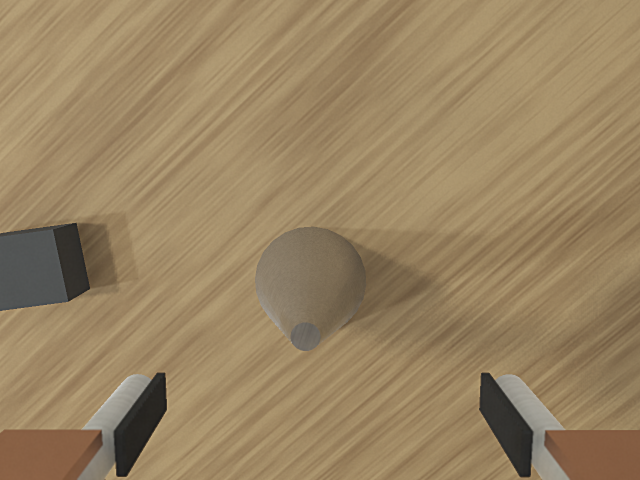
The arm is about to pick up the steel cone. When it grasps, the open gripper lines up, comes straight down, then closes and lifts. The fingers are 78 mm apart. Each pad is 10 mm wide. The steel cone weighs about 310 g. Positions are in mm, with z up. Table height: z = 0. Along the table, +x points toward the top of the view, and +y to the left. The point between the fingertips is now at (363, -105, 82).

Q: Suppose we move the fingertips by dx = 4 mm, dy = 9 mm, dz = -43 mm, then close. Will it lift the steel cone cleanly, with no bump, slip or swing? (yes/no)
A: yes

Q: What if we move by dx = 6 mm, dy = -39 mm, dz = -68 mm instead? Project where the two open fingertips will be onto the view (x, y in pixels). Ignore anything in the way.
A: (322, 296) and (534, 295)

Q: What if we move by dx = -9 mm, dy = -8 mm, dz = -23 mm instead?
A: (218, 386) and (484, 386)

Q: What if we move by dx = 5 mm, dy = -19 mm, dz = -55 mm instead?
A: (265, 310) and (490, 309)

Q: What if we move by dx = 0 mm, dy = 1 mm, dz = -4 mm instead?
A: (168, 384) and (473, 384)

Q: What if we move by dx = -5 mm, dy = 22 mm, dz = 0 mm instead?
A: (79, 409) and (389, 410)

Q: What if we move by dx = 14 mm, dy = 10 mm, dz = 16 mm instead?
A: (98, 362) and (458, 362)

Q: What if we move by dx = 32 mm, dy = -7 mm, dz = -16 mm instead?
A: (202, 252) and (492, 251)
